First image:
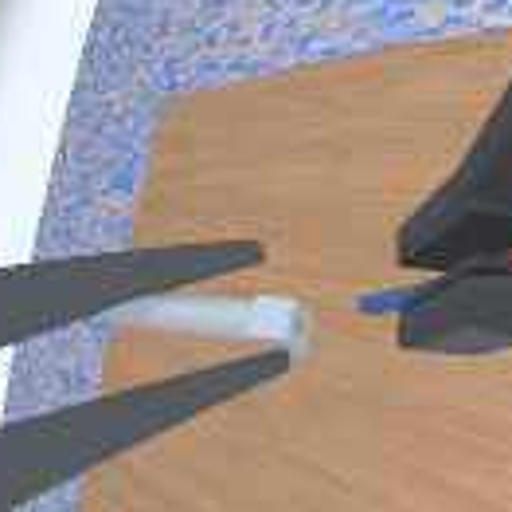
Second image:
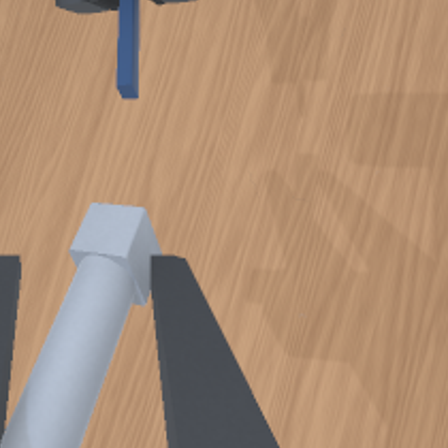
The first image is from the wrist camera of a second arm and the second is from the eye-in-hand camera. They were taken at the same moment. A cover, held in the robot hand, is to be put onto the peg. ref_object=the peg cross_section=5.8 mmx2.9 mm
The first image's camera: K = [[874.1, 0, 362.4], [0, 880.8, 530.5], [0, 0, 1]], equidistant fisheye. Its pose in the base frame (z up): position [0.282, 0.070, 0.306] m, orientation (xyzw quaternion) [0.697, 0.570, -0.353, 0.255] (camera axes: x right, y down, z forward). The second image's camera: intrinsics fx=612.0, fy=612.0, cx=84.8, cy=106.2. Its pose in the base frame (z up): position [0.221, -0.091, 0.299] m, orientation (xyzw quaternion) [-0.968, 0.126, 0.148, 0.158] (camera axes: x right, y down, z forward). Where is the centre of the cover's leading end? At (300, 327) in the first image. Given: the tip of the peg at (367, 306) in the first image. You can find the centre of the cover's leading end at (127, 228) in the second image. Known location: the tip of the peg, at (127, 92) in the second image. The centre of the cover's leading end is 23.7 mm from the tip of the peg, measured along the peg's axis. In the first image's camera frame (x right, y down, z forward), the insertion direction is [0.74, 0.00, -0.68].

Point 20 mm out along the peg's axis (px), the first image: (300, 323)
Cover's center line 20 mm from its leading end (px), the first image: (224, 317)
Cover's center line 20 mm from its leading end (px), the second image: (84, 337)
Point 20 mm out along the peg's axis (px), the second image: (124, 201)
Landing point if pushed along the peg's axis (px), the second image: (130, 100)
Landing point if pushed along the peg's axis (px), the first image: (378, 309)
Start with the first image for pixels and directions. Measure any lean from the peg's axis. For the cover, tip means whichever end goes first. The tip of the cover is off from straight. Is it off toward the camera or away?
away
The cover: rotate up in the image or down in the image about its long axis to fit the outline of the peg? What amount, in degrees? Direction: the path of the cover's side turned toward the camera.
7° down
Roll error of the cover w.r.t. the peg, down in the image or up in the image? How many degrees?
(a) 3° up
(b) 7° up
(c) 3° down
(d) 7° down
b
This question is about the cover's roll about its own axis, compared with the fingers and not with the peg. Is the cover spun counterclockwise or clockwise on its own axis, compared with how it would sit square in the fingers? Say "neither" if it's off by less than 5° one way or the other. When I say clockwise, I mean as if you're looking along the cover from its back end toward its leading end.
Counterclockwise
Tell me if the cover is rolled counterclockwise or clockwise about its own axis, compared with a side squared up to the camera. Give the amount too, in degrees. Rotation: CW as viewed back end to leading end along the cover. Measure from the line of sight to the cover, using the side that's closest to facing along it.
14° counterclockwise
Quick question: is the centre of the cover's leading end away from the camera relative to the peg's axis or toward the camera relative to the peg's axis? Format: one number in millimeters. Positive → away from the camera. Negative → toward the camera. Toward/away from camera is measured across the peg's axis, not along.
3.4
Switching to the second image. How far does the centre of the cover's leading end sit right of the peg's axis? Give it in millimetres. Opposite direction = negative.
0.6
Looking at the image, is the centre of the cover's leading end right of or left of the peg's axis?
Right
